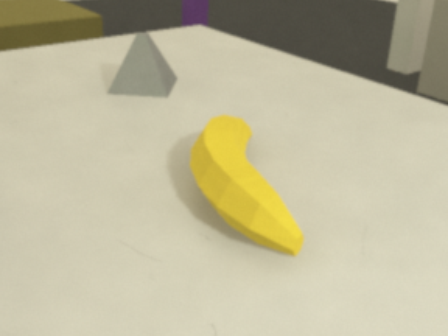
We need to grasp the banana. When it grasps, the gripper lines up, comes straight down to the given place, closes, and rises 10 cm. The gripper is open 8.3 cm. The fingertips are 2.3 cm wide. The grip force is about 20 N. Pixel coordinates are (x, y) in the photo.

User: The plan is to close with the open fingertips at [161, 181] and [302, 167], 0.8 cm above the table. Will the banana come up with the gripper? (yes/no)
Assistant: yes
